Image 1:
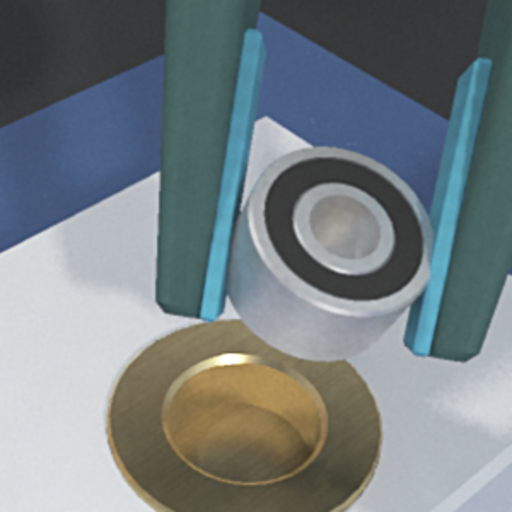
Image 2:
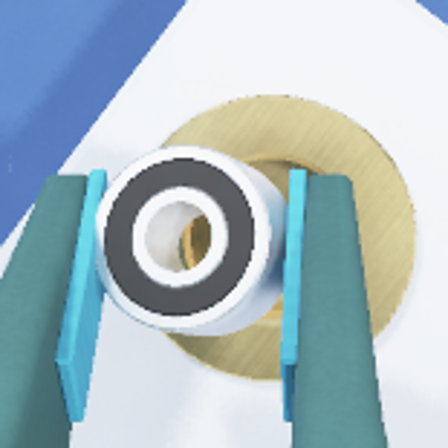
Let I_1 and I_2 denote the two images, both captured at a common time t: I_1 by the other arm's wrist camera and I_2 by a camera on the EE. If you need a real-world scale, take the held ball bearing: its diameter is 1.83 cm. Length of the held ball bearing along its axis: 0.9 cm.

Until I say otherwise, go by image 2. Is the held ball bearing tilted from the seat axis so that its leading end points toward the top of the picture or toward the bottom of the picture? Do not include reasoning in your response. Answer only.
Down
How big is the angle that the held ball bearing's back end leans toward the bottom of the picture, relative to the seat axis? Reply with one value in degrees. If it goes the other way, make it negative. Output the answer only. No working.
-12
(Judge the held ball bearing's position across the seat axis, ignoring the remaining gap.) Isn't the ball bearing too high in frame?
Yes
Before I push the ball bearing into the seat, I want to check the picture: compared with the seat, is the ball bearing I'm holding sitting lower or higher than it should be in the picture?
higher
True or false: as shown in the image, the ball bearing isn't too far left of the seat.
False
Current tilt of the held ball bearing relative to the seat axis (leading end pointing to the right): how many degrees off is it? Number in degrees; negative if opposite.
14
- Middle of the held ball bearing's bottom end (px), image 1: [309, 279]
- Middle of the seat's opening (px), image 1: [244, 416]
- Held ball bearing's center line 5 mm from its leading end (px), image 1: [328, 251]
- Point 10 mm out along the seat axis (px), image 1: [252, 361]
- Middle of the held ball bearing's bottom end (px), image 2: [210, 246]
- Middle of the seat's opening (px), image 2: [271, 239]
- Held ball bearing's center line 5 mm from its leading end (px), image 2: [193, 241]
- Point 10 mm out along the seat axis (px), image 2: [265, 247]
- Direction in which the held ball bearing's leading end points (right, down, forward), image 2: [0.25, 0.14, 0.96]
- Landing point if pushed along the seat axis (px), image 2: [231, 226]
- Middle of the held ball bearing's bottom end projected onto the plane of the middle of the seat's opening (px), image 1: [280, 432]
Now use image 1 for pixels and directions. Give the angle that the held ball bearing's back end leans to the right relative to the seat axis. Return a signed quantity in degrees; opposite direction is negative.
14
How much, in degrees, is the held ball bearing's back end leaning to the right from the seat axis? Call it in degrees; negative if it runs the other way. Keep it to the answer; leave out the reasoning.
14
